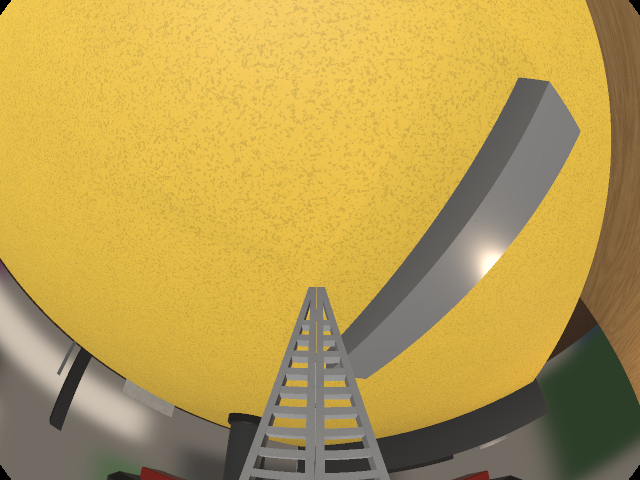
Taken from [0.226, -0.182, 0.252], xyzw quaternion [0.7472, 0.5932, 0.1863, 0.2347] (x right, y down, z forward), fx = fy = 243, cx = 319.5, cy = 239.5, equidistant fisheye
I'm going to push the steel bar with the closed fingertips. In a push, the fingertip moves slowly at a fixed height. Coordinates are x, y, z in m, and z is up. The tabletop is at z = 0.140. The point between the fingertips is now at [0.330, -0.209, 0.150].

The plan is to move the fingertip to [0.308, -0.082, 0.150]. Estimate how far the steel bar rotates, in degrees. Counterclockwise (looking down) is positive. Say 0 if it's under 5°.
-19

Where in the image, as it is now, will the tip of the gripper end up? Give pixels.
[510, 221]

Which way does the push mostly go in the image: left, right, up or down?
right

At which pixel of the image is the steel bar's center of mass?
[439, 275]

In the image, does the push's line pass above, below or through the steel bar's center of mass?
Above it

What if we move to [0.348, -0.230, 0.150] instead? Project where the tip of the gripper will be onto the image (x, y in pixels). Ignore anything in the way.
[292, 311]

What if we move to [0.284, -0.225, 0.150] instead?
[264, 232]
